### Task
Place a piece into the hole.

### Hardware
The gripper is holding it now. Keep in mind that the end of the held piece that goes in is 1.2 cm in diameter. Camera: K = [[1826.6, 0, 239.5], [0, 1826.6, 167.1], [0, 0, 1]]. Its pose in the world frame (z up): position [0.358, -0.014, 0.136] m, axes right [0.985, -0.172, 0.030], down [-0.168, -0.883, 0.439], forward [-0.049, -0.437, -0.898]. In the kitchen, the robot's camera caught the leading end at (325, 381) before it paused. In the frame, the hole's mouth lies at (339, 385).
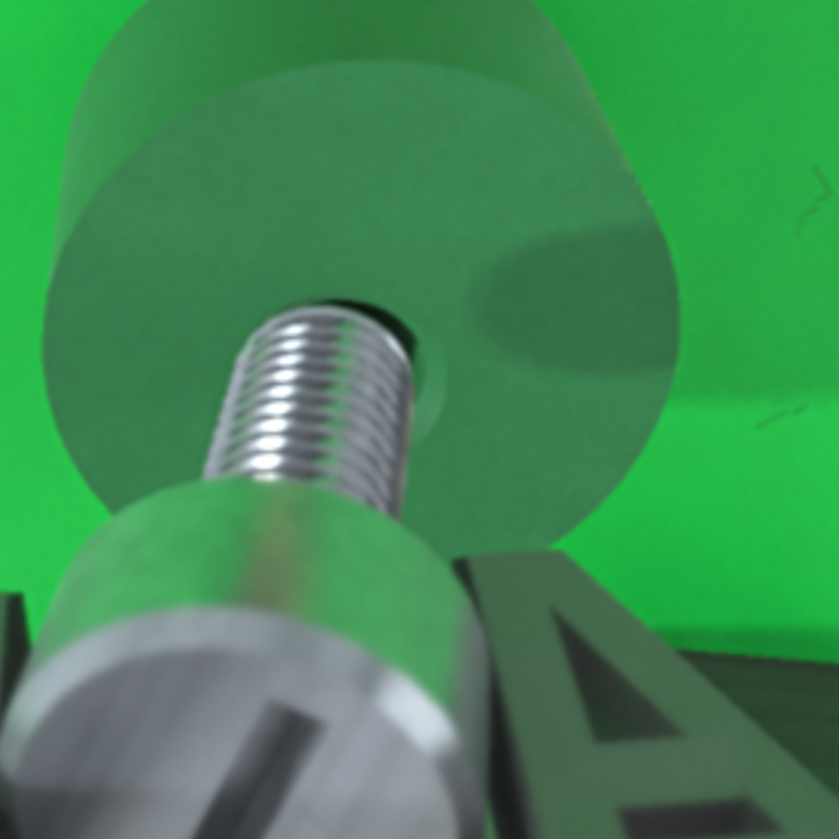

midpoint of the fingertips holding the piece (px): (240, 604)
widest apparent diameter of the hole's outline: 176 px
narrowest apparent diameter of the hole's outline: 147 px
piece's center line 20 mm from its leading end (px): (287, 561)
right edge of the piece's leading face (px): (412, 376)
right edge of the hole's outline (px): (427, 373)
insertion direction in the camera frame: [-0.03, -0.44, 0.90]
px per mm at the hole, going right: 14.1
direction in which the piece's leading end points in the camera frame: [0.15, -0.40, 0.91]
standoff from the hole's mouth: 8 mm
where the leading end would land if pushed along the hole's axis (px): (317, 317)
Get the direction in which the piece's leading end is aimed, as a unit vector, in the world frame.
[0.17, -0.07, -0.98]
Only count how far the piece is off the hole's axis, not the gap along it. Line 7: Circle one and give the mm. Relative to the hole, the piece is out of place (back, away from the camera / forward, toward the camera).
Forward, toward the camera, 6 mm
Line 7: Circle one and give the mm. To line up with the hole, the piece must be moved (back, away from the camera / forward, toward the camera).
Back, away from the camera, 6 mm
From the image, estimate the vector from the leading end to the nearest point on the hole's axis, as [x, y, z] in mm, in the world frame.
[0.7, -5.8, 0.0]
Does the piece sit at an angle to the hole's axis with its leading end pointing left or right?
right
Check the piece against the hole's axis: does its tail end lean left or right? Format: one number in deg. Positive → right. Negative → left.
-9.7
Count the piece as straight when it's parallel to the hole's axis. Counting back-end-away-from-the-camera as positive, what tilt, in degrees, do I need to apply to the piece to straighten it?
3.9 degrees
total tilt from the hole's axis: 10.5 deg
